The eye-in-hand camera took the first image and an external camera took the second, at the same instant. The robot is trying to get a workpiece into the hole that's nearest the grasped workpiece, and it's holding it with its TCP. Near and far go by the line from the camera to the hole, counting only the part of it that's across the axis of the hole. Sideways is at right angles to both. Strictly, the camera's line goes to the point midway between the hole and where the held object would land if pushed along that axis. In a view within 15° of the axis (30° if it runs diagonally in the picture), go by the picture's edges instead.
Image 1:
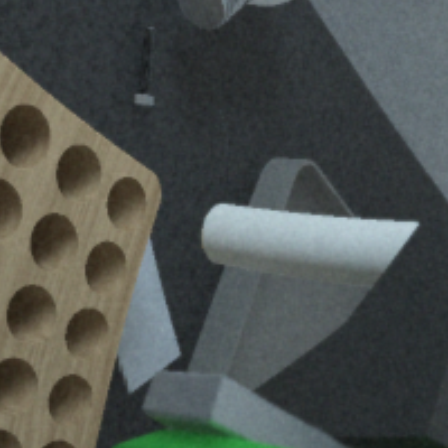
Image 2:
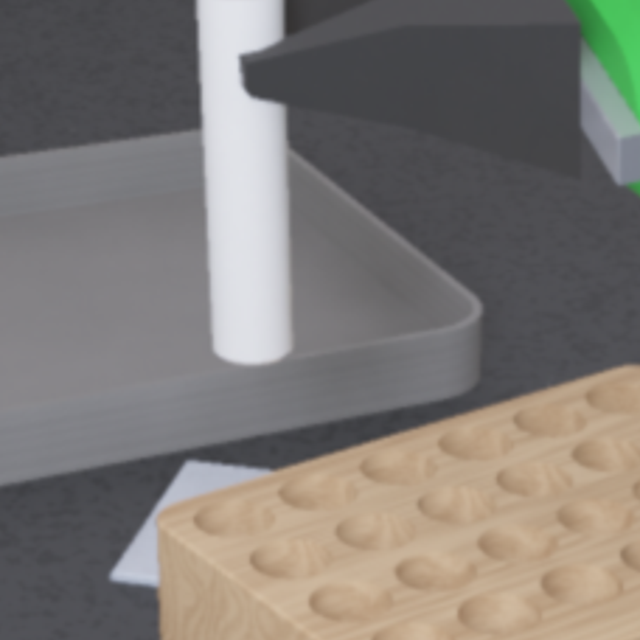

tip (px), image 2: (253, 350)

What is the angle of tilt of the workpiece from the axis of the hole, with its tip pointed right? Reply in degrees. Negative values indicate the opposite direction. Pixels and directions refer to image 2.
+1
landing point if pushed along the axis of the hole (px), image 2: (256, 519)

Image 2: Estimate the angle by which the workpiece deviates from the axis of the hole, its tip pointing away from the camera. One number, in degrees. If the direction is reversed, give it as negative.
-1
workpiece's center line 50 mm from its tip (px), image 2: (245, 125)
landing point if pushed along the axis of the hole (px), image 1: (117, 212)
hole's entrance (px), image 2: (234, 519)
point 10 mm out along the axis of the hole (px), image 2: (233, 478)
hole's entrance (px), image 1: (127, 204)
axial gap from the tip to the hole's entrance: 40.9 mm
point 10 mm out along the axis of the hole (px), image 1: (149, 209)
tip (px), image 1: (218, 233)
